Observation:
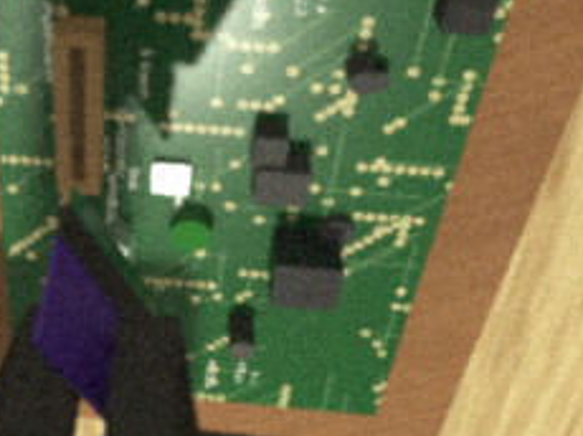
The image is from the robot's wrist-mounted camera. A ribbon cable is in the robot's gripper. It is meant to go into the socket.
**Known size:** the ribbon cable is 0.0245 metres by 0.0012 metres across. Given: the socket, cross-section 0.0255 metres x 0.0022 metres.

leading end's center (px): (112, 244)
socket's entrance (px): (77, 119)
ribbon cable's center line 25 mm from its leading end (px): (92, 399)
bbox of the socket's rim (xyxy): [69, 48, 84, 182]
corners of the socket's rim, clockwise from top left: (69, 48), (84, 49), (84, 182), (71, 181)
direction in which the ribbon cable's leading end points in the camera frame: [0.10, -0.58, 0.81]
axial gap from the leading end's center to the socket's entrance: 1.84 cm
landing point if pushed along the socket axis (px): (124, 159)
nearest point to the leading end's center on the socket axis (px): (60, 201)
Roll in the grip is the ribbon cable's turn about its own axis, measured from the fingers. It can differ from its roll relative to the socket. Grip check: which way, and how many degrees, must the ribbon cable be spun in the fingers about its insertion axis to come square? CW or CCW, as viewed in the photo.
CW 30°
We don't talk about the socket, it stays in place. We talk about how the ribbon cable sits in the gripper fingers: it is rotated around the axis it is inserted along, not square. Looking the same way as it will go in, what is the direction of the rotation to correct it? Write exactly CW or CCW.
CW
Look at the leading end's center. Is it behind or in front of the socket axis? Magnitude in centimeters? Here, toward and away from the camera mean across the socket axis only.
behind, 0.64 cm
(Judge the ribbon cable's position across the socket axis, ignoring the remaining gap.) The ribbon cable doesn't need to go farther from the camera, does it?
No, it doesn't.
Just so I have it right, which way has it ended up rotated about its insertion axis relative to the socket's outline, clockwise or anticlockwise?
Anticlockwise
